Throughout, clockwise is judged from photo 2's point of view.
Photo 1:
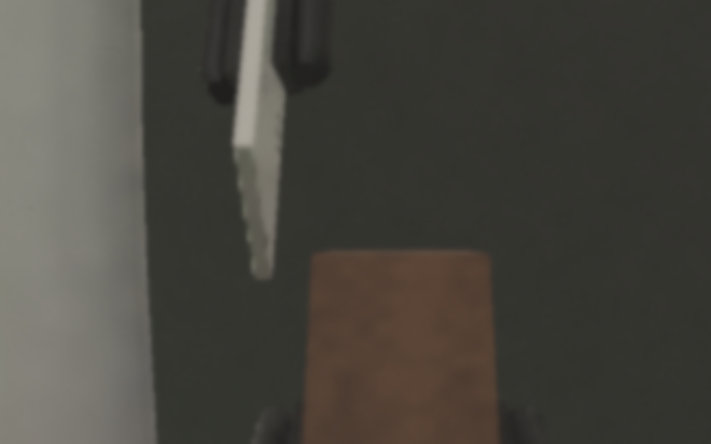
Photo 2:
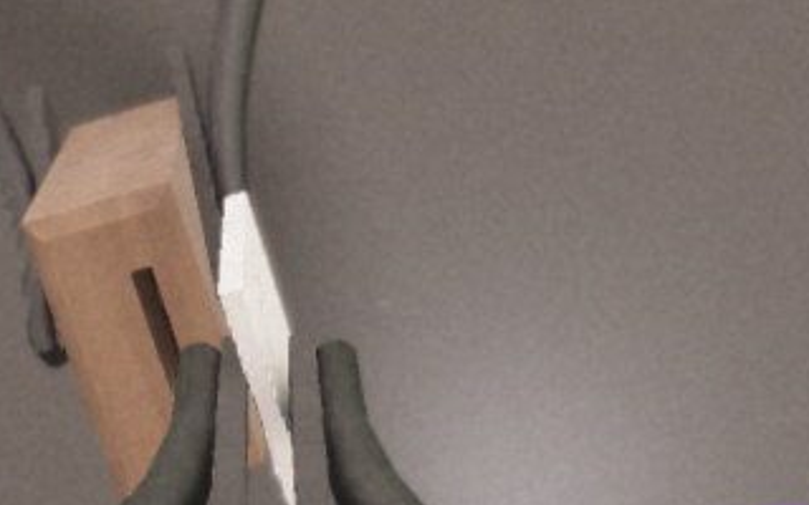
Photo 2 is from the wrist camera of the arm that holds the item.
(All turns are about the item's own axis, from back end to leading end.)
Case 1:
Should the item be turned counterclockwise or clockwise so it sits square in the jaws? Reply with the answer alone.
clockwise
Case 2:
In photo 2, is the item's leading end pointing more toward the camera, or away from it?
away
